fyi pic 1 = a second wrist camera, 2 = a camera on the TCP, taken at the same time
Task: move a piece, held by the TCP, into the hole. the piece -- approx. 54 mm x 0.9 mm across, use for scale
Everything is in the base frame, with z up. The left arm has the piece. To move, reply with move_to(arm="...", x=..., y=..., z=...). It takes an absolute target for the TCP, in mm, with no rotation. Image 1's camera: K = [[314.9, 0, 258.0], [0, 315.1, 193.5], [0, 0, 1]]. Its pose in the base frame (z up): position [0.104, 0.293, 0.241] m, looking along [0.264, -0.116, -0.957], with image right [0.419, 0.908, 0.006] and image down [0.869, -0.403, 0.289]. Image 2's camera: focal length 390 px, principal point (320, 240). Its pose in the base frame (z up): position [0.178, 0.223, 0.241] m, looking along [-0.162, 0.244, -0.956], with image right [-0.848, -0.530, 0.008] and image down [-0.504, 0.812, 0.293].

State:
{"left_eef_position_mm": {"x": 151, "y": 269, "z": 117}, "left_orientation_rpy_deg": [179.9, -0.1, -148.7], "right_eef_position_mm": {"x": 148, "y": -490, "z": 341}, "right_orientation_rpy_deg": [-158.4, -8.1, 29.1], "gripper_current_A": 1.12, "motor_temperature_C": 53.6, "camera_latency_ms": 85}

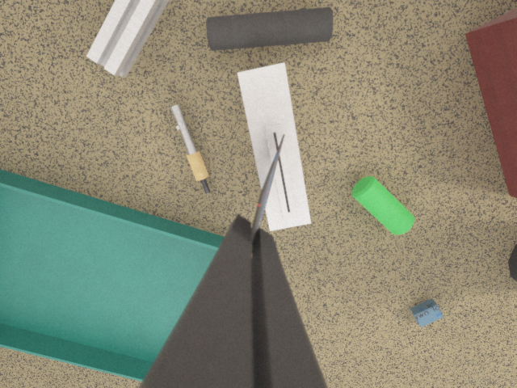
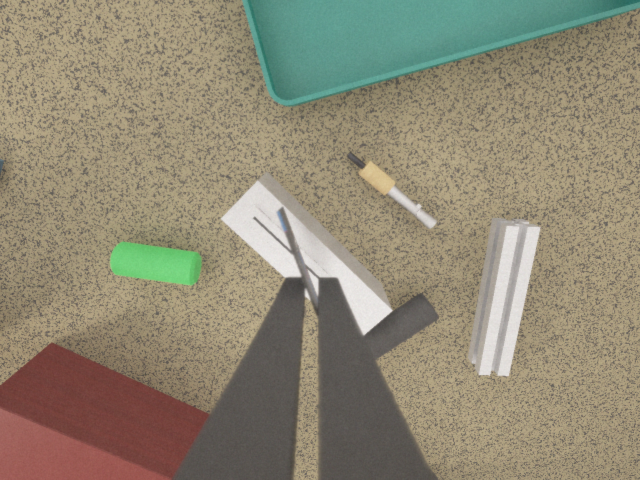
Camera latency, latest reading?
85 ms
